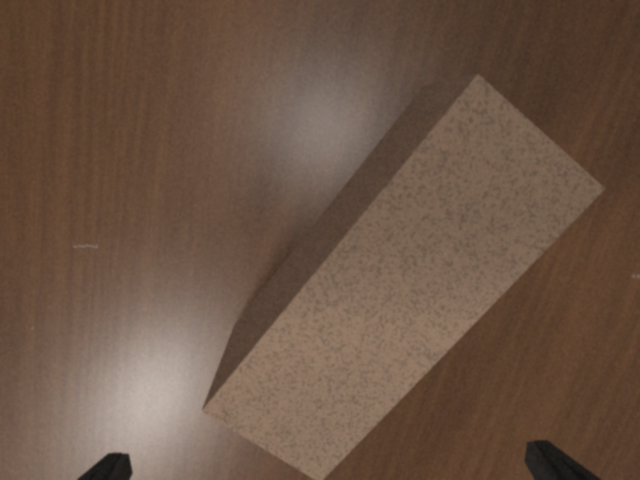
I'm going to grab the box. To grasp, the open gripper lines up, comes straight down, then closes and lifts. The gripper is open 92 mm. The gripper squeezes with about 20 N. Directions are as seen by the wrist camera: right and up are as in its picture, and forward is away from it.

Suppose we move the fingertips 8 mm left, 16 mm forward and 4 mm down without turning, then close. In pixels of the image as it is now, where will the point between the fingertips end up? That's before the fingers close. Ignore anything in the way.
(298, 441)

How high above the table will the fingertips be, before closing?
42 mm

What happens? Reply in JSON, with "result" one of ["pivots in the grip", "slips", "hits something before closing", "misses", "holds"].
{"result": "slips"}
